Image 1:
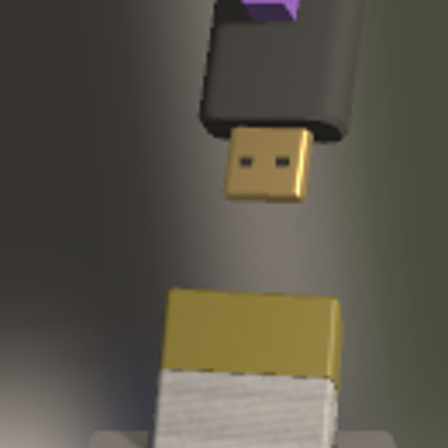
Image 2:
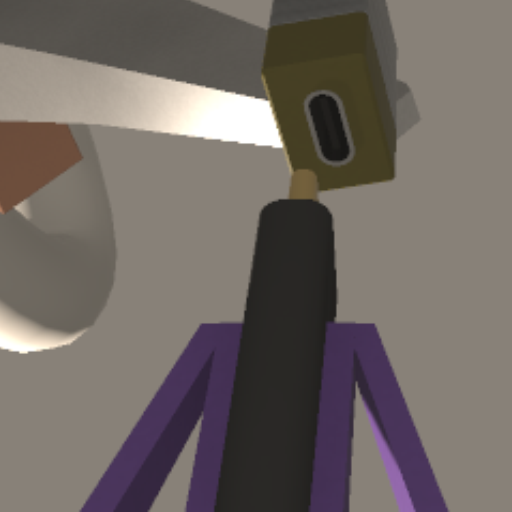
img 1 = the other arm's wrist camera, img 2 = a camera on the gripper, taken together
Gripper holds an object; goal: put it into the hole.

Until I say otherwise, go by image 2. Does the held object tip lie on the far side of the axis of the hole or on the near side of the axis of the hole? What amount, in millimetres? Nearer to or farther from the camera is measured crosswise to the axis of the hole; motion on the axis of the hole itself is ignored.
0.4 mm to the far side

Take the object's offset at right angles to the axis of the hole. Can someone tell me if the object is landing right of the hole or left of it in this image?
It's landing left of it.

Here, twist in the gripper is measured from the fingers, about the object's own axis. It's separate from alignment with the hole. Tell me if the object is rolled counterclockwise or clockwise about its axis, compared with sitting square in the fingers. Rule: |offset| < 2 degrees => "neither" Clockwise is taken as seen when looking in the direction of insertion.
neither

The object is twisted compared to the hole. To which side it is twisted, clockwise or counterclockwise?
Clockwise

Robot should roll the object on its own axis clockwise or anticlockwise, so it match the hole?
anticlockwise

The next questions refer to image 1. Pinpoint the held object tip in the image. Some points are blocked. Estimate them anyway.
x=263, y=198

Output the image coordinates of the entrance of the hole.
x=256, y=308

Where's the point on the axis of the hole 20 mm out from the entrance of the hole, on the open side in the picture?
x=272, y=115

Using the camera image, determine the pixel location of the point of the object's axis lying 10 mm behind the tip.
x=276, y=102

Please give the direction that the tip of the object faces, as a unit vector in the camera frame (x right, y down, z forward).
[-0.13, 0.97, -0.19]

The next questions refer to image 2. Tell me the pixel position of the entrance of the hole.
x=329, y=128

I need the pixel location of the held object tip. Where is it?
x=305, y=199

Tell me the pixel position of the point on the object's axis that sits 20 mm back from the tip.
x=286, y=370

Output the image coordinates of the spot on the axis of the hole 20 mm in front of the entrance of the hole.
x=318, y=267

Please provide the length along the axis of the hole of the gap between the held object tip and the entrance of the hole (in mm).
10.6

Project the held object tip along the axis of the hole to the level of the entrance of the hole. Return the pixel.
x=312, y=130

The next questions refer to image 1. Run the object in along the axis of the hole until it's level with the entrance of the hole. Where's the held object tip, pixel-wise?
x=254, y=302

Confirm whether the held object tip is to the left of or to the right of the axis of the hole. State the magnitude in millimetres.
0.2 mm left

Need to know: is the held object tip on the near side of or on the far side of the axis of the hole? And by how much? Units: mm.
1.7 mm to the near side

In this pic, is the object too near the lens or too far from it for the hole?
Too near
